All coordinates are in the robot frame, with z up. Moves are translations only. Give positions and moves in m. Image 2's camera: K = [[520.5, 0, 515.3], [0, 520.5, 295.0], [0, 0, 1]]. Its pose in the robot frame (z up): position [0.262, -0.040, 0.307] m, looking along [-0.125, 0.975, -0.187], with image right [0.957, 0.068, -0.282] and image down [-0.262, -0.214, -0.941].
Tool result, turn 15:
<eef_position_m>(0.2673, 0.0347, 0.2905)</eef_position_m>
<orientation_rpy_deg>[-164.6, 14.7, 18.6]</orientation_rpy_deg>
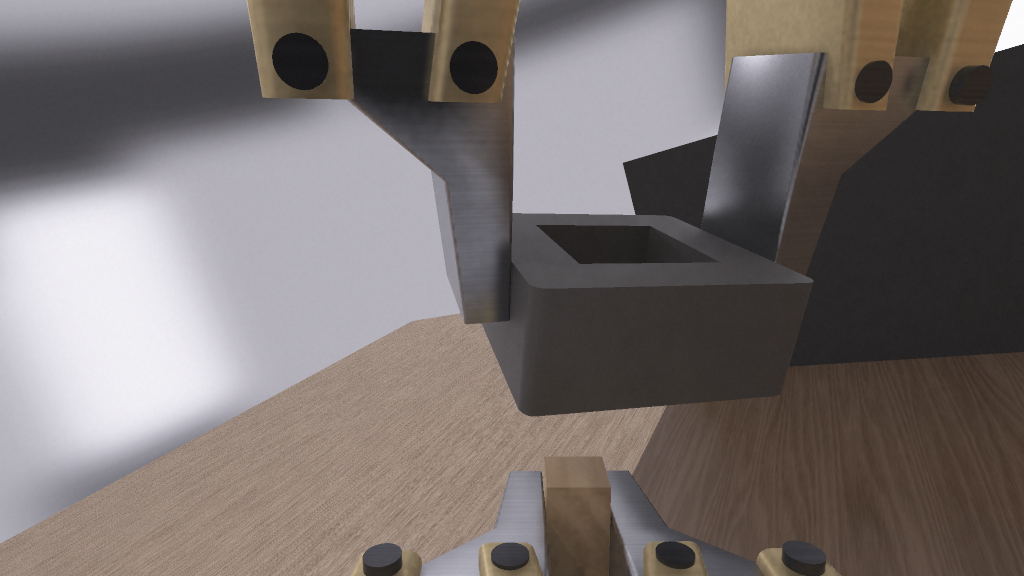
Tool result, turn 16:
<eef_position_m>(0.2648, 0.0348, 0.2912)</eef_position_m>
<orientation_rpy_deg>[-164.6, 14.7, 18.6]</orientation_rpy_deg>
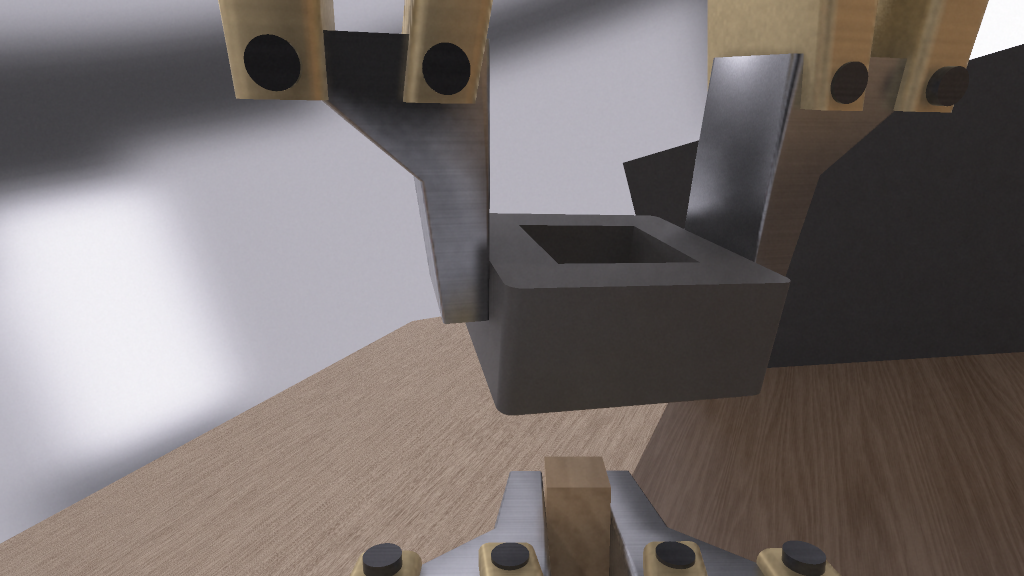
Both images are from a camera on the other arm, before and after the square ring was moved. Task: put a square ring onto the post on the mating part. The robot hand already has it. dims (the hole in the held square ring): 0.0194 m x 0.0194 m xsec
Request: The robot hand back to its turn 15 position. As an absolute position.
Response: (0.2673, 0.0347, 0.2905)

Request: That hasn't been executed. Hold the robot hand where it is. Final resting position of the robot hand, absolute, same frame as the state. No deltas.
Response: (0.2648, 0.0348, 0.2912)
